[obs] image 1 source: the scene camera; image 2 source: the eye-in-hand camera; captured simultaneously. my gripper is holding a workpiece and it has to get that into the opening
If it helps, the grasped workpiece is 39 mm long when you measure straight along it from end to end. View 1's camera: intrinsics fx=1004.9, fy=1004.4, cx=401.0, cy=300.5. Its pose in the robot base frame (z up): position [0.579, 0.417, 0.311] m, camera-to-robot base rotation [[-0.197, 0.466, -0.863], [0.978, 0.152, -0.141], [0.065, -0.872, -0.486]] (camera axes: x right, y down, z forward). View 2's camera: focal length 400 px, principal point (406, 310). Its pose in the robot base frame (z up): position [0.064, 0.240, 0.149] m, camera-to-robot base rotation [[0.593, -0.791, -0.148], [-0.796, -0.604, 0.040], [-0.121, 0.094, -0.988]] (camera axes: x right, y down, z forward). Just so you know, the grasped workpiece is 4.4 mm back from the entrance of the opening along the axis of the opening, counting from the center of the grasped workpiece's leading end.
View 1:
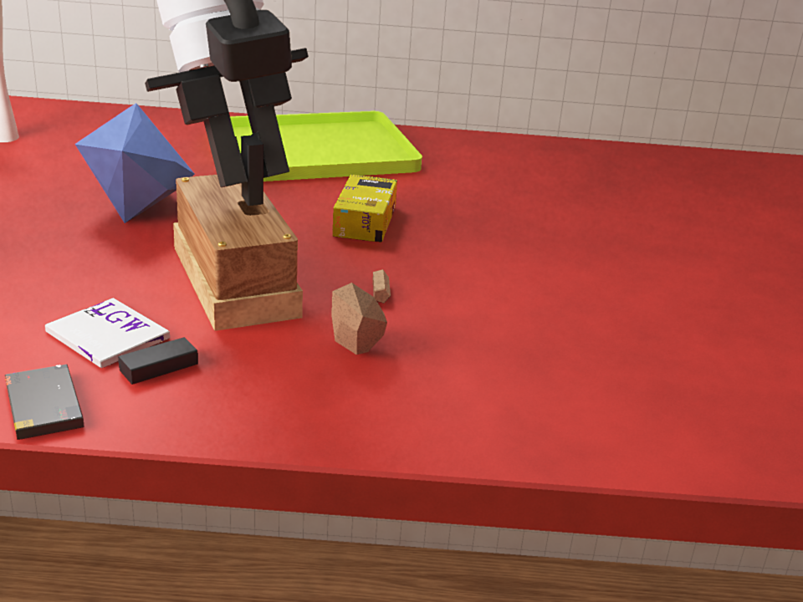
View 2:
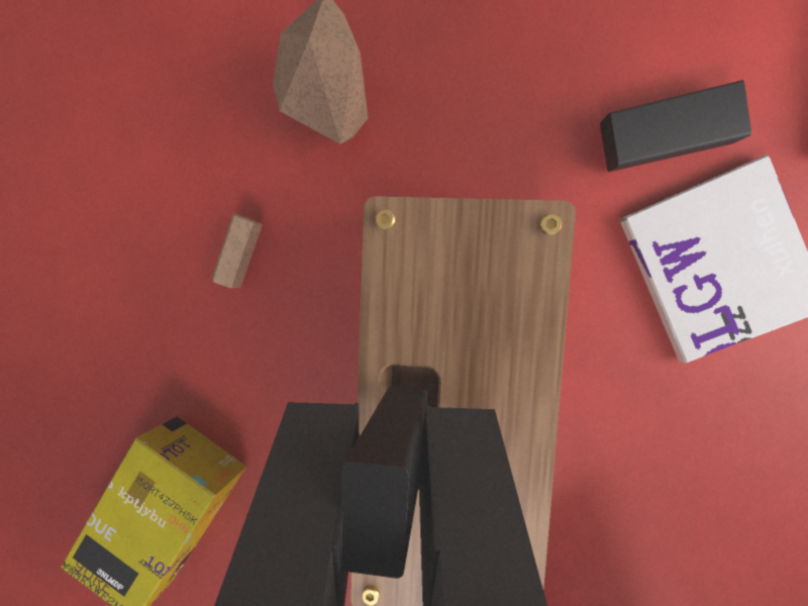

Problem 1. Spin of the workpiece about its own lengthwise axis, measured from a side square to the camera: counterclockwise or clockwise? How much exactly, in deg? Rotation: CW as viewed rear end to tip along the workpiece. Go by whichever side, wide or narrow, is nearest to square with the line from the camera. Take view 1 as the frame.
Counterclockwise, 15°
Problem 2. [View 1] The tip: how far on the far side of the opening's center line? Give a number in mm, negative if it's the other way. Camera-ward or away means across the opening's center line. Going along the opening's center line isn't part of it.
+1.4
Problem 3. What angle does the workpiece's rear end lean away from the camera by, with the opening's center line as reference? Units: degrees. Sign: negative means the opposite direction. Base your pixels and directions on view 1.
0
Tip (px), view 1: (252, 199)
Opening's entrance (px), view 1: (253, 207)
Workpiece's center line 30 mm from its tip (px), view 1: (252, 154)
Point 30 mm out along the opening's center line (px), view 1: (252, 162)
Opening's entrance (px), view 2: (407, 409)
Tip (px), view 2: (405, 421)
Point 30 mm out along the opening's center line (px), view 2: (388, 466)
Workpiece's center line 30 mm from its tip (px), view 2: (383, 487)
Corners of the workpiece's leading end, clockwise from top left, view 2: (387, 385), (427, 388), (424, 457), (384, 453)
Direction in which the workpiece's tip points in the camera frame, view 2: [0.12, -0.09, 0.99]
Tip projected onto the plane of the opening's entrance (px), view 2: (407, 415)
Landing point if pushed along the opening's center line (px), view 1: (252, 206)
